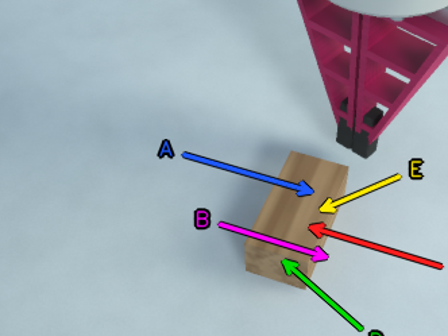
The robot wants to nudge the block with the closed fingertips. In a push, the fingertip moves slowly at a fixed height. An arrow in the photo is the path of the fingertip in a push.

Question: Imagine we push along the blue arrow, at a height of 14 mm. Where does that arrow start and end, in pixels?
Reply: From [184, 154] to [310, 191]

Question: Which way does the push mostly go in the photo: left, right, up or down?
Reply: right

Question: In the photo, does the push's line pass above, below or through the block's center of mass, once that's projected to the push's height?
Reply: Above it

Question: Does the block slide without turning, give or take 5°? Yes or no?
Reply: No
